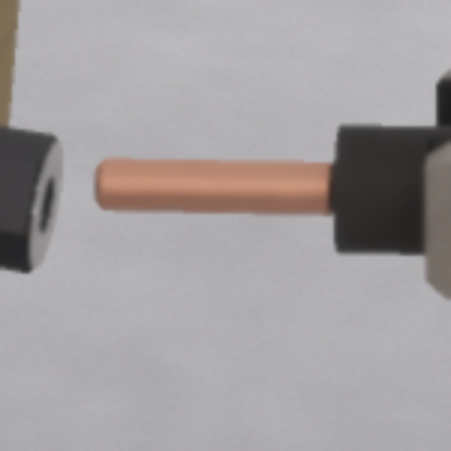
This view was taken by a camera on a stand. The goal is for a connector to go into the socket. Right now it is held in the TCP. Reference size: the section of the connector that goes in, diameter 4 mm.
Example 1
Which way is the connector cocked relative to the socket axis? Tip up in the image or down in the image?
Down
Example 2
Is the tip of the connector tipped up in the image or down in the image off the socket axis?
Down
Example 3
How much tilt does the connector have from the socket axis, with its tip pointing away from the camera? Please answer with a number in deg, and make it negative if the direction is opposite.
-1
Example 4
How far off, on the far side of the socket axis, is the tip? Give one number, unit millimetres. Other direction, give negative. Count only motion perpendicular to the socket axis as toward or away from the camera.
0
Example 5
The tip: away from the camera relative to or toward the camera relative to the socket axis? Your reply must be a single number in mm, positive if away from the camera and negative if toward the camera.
0
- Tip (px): (96, 184)
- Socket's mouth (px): (46, 205)
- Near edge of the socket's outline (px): (41, 204)
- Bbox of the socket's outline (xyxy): [39, 176, 53, 234]
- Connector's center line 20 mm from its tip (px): (366, 189)
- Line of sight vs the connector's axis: 81°
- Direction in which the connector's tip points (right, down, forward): [-0.96, -0.02, 0.27]
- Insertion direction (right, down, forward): [-0.94, -0.18, 0.28]
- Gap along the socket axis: 4 mm
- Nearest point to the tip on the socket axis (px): (92, 213)
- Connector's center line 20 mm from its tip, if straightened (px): (361, 231)
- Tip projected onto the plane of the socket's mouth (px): (50, 176)
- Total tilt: 9°
